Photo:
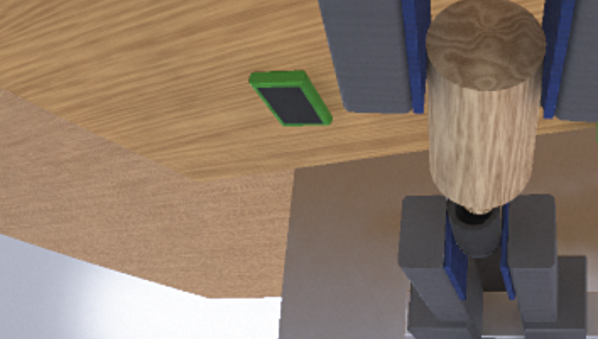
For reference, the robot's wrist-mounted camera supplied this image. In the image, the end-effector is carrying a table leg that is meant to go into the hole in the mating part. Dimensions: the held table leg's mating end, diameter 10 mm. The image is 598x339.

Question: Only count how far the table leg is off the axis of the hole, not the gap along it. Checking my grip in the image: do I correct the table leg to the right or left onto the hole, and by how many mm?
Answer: Left, 1.9 mm
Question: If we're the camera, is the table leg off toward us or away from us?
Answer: toward us
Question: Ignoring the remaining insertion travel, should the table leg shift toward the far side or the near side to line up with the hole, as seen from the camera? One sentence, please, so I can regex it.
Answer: It should shift toward the far side.
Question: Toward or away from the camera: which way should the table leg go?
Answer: Away from the camera
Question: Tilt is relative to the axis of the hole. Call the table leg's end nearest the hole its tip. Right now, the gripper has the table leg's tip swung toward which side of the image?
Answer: Left
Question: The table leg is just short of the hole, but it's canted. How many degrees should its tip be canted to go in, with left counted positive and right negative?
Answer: -5°
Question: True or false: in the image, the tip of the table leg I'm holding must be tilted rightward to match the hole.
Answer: True
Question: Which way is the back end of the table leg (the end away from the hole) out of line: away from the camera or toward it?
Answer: Away from the camera
